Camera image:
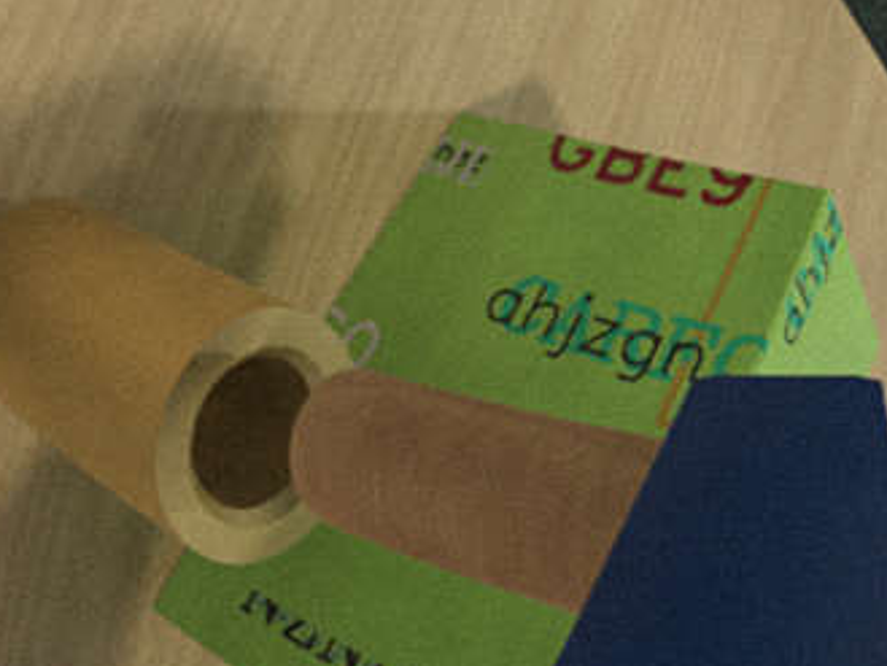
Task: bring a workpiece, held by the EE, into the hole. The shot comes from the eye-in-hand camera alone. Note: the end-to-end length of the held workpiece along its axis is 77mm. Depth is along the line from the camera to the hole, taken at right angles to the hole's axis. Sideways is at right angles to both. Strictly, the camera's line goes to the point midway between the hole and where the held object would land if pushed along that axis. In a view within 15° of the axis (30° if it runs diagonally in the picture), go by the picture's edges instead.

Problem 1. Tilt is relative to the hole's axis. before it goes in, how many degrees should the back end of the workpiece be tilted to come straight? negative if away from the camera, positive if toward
-6°
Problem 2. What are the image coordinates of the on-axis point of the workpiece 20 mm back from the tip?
[496, 494]
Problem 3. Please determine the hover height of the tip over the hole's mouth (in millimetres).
8.5 mm
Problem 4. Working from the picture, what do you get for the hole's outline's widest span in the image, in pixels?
160 px
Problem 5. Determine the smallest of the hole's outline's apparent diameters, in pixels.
116 px
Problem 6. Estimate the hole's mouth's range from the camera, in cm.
12.0 cm
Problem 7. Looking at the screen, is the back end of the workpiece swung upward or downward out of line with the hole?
upward
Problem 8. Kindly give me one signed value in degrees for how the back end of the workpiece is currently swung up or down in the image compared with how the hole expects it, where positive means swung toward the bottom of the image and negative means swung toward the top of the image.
-5°
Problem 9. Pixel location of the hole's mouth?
[265, 439]
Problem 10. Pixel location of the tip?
[338, 443]
